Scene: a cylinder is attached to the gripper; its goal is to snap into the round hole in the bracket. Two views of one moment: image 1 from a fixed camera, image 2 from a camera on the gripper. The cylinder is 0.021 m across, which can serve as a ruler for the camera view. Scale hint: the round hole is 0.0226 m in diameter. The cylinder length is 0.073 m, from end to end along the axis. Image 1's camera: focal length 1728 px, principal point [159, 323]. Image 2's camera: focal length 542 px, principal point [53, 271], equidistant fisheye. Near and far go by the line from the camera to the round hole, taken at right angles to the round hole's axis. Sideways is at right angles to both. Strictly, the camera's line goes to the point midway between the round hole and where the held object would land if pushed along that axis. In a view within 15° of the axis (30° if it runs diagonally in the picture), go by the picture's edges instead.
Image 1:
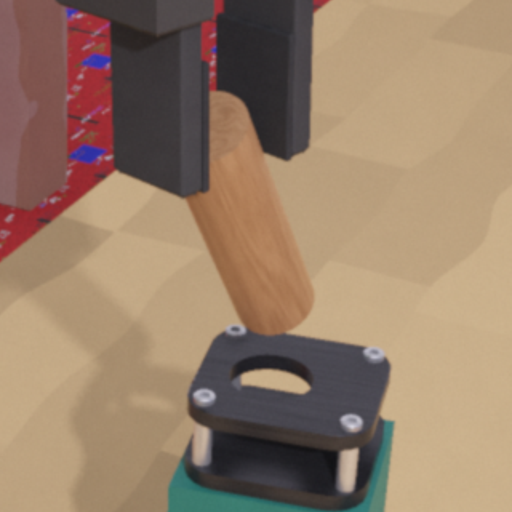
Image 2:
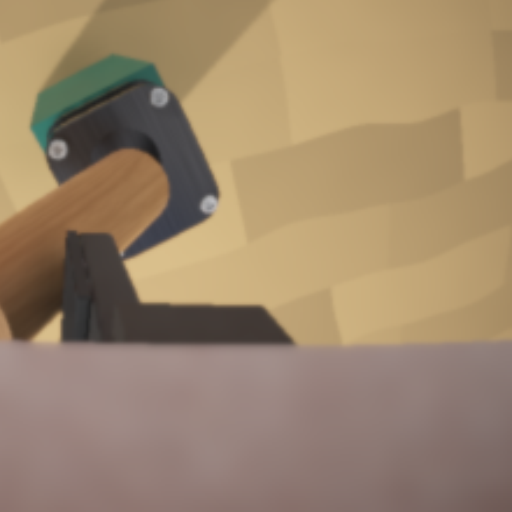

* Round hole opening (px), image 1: [271, 377]
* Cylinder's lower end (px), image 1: [275, 300]
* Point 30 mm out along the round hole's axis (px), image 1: [278, 279]
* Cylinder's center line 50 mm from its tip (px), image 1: [228, 188]
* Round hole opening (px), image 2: [126, 163]
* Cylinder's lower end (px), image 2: [132, 186]
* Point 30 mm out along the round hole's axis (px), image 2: [141, 189]
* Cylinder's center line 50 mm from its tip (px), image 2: [34, 264]
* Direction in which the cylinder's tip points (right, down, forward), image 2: [0.50, -0.43, 0.75]
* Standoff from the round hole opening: 25 mm
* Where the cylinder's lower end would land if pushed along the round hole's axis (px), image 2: [121, 165]
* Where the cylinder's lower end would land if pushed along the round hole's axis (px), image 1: [269, 380]

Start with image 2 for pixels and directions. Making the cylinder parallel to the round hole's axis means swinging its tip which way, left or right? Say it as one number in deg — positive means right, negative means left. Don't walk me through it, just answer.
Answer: -29

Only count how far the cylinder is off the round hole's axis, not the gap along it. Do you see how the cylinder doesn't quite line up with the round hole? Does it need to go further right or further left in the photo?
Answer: It needs to go further right.

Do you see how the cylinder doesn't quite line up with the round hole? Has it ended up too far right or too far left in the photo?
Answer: It's ended up too far left.

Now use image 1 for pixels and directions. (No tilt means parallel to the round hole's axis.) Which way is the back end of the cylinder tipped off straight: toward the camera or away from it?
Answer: The back end is tipped toward the camera.

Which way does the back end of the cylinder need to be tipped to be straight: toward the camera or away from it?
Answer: The back end needs to be tipped away from the camera.
